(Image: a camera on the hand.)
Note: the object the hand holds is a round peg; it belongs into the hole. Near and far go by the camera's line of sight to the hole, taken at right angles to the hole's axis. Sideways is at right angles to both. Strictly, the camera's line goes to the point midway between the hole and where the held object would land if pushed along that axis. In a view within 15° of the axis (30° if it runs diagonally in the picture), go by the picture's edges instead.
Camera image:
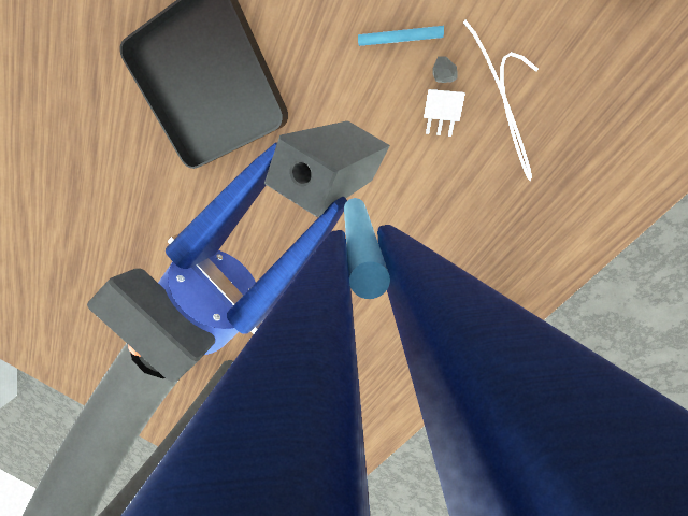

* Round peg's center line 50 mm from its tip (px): (361, 240)
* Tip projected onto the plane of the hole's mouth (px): (356, 207)
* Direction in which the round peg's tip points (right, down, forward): [-0.02, -0.34, 0.94]
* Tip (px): (354, 208)
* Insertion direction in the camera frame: [0.39, -0.40, 0.83]
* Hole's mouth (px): (300, 173)
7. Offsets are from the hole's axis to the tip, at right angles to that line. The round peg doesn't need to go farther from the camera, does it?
Yes, it does.
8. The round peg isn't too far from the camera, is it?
No, it isn't.
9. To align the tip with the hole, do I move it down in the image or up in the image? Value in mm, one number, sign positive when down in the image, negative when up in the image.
-27
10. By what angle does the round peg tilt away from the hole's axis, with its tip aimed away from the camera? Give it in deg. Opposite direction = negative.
23
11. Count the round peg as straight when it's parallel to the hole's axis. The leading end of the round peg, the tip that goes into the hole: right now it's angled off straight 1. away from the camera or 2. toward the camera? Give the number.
1
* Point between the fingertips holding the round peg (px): (363, 251)
